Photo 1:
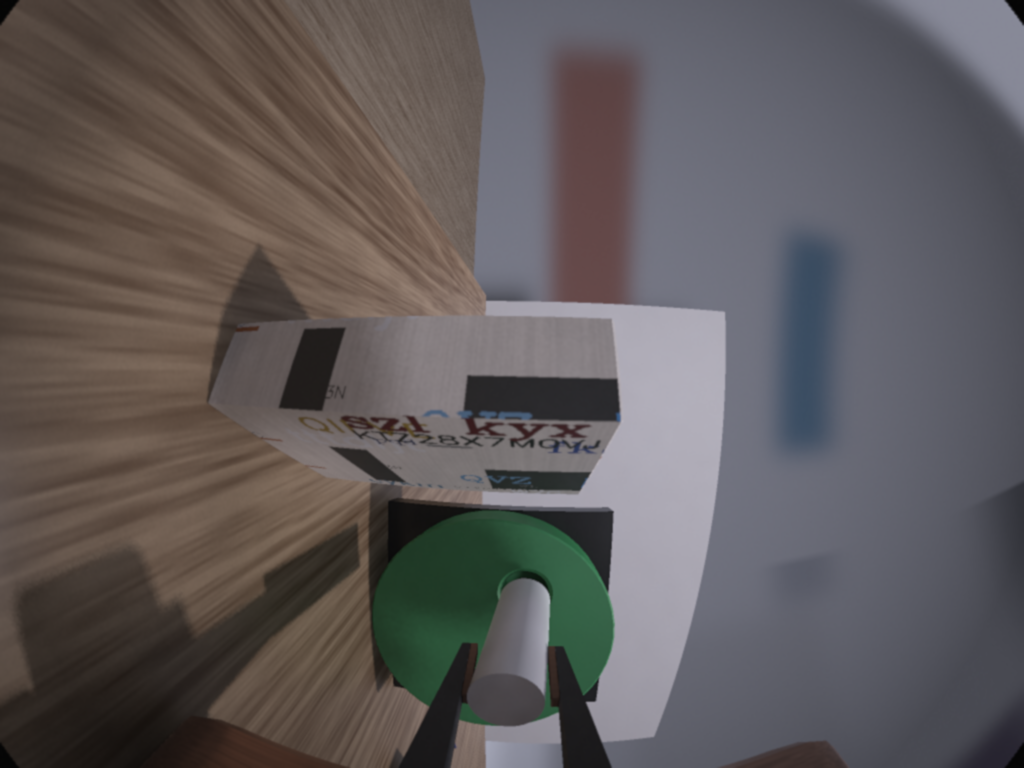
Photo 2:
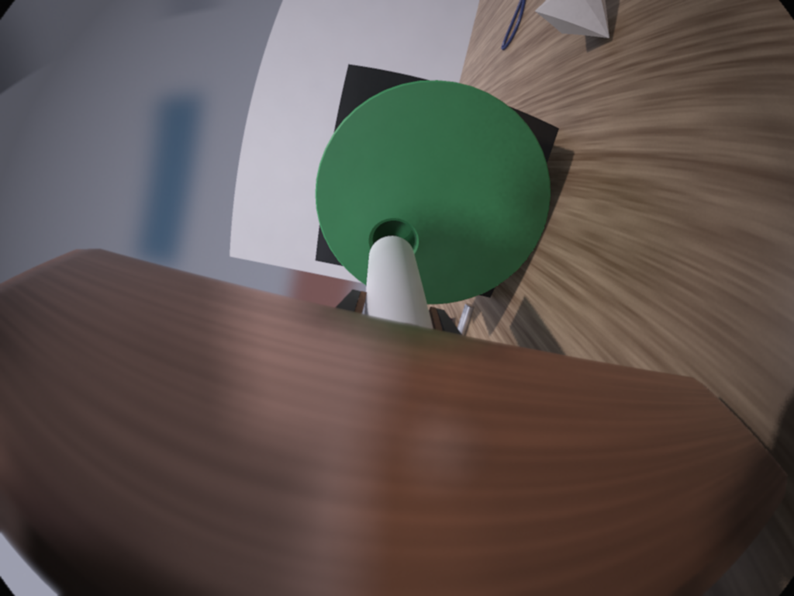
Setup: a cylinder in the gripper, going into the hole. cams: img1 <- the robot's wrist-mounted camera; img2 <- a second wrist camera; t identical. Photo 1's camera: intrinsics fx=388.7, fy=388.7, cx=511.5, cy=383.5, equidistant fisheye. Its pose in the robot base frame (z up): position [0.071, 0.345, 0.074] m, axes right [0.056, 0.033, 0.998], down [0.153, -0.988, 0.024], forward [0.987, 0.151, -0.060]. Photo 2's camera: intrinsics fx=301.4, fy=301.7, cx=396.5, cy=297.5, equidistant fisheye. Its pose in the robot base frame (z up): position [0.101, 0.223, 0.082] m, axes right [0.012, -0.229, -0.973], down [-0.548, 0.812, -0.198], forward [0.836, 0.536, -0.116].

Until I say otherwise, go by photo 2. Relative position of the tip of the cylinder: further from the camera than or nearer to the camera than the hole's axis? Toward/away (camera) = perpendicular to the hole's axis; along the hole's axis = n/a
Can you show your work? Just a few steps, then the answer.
Photo 2: leading end at [391, 257], hole at [393, 241]
Photo 1: leading end at [524, 600], hole at [525, 593]
Let g be the gap along the axis, d the offset away from photo 2's camera, and s the offset to the right in photo 2
s ≈ -0.4 mm
In photo 2 it looks 7.0 mm out along the axis: 0.4 g + 0.91 d = 7.0
In photo 1 it looks 2.9 mm out along the axis: 0.36 g - 0.92 d + 0.17 s = 2.9
Solving: g = 13.1 mm, d = 1.9 mm
=> further

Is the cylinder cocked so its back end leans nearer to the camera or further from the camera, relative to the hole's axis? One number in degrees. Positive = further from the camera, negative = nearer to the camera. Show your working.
If it were straight, the cylinder would be seen about 27° from end-on
It's seen about 23° from end-on
Its back end leans 27 - 23 = 4° nearer to the camera, so its leading end points further from the camera
=> -4

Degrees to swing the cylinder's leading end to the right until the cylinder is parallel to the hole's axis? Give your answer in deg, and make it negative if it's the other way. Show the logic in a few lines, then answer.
Leading end at [391, 257]
30 mm back along its center line: [394, 290]
If it were straight, that would be at [389, 295]
The difference has a component of 5.0 px to the right
At about 2.79 px/mm, that's 5.0 / 2.79 = 1.8 mm
Its back end leans asin(1.8 / 30) = 3° that way, so its leading end points to the left
=> +3
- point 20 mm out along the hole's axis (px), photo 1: [524, 611]
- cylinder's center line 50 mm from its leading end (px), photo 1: [511, 671]
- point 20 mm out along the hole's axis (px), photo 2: [392, 260]
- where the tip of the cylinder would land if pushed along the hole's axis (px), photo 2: [392, 245]
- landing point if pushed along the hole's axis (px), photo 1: [525, 589]

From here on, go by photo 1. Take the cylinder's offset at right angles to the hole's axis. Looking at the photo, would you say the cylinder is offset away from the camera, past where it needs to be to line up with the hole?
No

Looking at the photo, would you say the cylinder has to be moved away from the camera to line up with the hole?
Yes

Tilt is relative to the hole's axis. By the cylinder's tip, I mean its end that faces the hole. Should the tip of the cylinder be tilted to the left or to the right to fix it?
The tip should be tilted to the left.

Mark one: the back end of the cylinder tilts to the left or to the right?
left

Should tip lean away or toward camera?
away

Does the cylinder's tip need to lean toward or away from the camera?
It needs to lean away from the camera.
